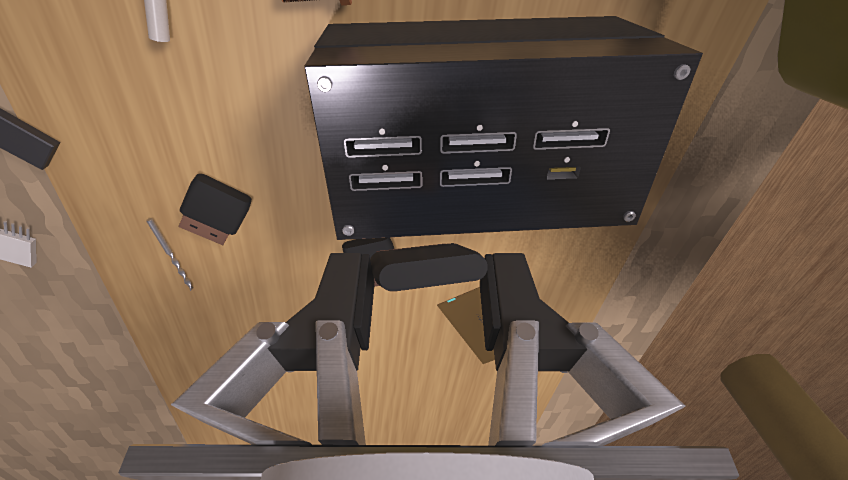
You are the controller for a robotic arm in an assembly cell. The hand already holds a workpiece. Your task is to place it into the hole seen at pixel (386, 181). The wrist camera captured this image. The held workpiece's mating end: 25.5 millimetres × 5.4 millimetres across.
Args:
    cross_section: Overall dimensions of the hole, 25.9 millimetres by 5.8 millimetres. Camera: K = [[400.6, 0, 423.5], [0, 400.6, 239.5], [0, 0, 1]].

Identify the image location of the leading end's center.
(412, 254)
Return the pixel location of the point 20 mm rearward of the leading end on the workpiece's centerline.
(422, 262)
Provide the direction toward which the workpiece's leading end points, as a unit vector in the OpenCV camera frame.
[-0.19, -0.09, 0.98]
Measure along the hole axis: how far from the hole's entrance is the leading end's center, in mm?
23.2 mm
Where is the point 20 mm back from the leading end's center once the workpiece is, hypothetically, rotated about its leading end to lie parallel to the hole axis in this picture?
(414, 294)
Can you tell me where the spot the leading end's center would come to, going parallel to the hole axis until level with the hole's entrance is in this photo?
(409, 217)
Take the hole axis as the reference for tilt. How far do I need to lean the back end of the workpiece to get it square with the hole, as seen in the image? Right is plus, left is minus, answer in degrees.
-8°
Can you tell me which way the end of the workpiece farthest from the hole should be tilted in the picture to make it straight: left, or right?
Left
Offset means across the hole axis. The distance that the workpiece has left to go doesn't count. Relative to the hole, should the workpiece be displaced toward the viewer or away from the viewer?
Toward the viewer
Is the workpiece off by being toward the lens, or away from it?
Away from the lens, 16.9 mm.
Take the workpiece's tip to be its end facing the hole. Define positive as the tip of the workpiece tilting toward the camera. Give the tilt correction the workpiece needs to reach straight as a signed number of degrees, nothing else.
32
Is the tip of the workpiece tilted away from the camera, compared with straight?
Yes
